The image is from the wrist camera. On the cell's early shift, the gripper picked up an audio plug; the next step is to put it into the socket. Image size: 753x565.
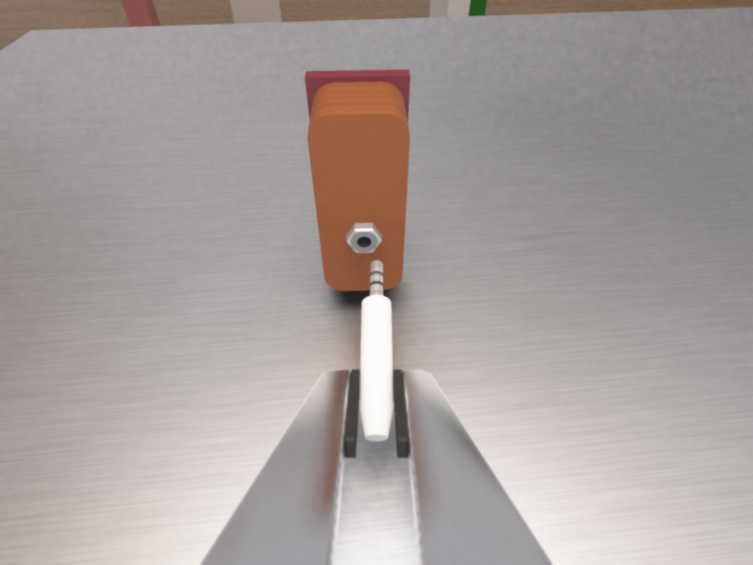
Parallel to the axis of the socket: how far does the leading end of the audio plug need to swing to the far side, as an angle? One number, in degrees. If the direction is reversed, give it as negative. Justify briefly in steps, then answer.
If it were straight, the audio plug would be seen about 43° from end-on
It's seen about 51° from end-on
Its rear end leans 51 - 43 = 8° to the far side, so its leading end points to the near side
=> 8
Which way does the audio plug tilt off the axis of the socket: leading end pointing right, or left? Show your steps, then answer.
Leading end at [376, 262]
30 mm back along its center line: [376, 358]
If it were straight, that would be at [380, 348]
The difference has a component of 4.4 px left
At about 4.14 px/mm, that's 4.4 / 4.14 = 1.1 mm
Its rear end leans asin(1.1 / 30) = 2° that way, so its leading end points right
=> Right
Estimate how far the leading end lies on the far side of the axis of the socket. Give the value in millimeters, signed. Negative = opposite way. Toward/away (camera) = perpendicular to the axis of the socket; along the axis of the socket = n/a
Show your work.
Leading end at [376, 262], socket at [364, 242]
Gap along the axis ≈ 4.8 mm
Pushed straight in, it lands at [375, 251]
Its miss has a component of 10.2 px to the far side
Scale that way ≈ 2.63 px/mm
Offset = 10.2 / 2.63 = 3.9 mm
=> 3.9
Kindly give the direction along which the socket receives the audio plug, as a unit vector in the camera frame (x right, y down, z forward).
[-0.03, -0.71, 0.71]
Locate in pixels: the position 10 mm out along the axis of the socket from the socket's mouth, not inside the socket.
[364, 265]
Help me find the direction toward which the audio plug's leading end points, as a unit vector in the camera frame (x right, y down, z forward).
[0.00, -0.81, 0.59]
